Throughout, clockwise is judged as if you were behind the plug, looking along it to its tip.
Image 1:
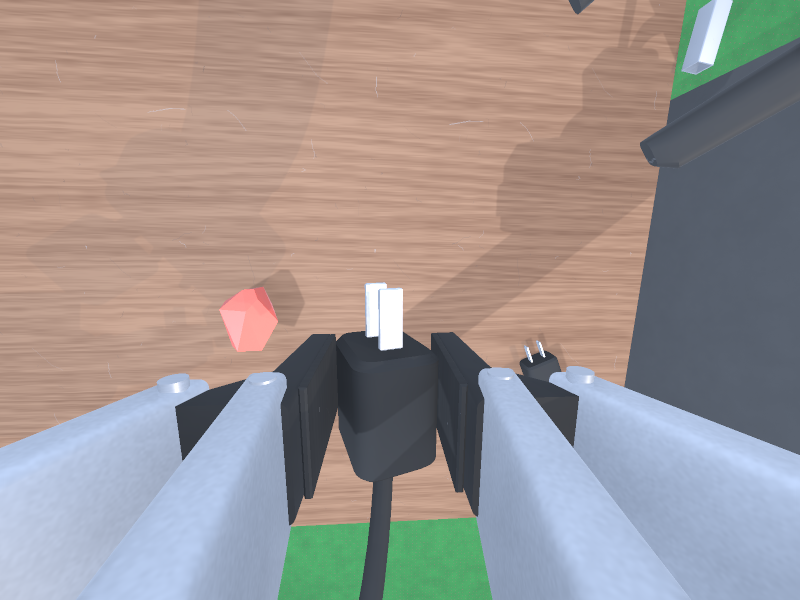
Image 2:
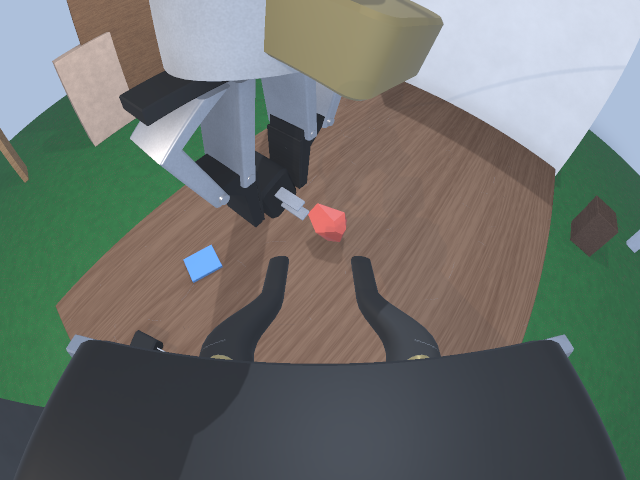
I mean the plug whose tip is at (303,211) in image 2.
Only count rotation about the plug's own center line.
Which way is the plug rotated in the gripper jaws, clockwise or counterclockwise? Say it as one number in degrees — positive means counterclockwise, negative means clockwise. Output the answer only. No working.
-19
